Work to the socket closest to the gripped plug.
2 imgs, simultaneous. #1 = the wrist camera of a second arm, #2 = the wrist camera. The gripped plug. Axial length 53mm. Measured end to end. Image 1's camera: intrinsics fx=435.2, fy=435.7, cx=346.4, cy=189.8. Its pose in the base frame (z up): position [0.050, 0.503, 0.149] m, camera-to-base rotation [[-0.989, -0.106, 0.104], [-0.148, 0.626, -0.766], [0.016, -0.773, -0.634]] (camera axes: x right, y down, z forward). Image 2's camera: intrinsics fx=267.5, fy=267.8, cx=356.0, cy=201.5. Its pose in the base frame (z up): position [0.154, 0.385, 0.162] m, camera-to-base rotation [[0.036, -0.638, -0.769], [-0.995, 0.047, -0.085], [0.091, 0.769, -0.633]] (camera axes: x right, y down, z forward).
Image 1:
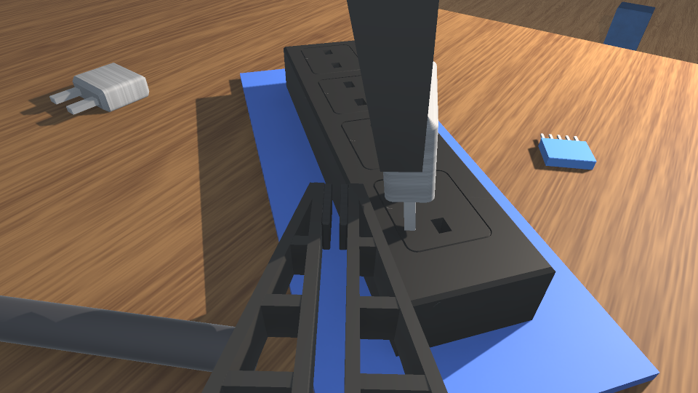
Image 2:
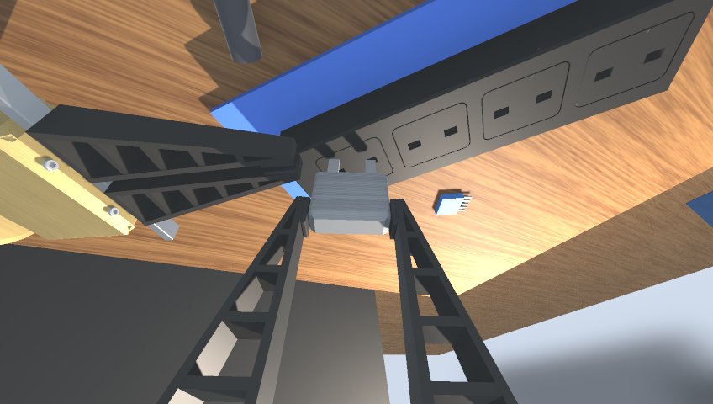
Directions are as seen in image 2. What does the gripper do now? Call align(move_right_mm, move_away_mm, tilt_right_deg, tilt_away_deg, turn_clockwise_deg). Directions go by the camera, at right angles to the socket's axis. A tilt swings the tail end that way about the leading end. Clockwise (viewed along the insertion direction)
align(1.6, 7.6, 6, 7, -24)
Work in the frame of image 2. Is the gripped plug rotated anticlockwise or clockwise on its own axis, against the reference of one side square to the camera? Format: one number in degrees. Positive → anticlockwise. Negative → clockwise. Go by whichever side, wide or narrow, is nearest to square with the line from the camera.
2
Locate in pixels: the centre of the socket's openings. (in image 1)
(428, 206)
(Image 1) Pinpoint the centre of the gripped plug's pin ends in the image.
(410, 203)
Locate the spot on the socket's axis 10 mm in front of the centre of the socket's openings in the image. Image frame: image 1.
(432, 187)
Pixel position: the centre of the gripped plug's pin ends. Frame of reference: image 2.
(352, 161)
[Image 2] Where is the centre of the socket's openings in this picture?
(355, 167)
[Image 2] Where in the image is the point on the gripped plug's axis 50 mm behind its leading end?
(349, 222)
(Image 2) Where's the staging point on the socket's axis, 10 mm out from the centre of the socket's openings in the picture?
(356, 178)
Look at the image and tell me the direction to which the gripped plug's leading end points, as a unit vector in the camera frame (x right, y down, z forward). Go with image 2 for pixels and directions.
[0.02, -0.70, 0.72]
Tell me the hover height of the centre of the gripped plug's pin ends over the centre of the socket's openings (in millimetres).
2.8 mm
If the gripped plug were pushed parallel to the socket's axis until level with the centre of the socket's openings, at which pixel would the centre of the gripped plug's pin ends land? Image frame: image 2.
(351, 158)
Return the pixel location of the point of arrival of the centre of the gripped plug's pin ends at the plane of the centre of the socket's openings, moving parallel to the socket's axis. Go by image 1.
(410, 208)
